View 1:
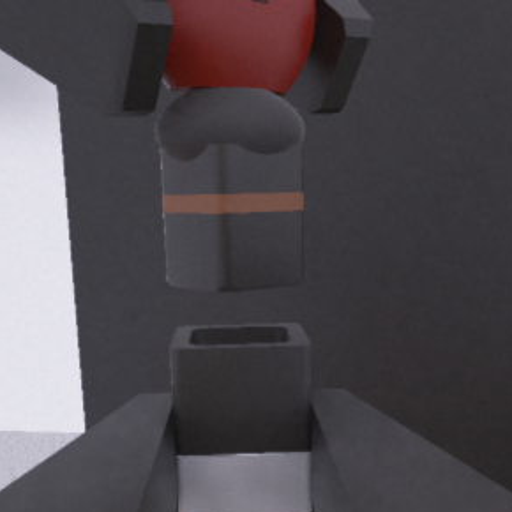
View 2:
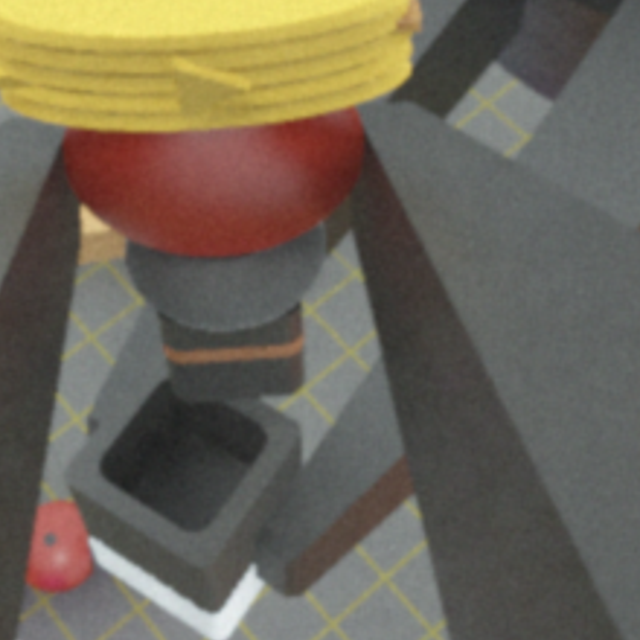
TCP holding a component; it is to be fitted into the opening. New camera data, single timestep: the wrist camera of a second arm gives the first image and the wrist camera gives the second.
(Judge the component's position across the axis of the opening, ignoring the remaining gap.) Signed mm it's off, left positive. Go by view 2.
-8.4 mm
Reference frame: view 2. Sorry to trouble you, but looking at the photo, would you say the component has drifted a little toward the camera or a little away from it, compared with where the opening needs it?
away
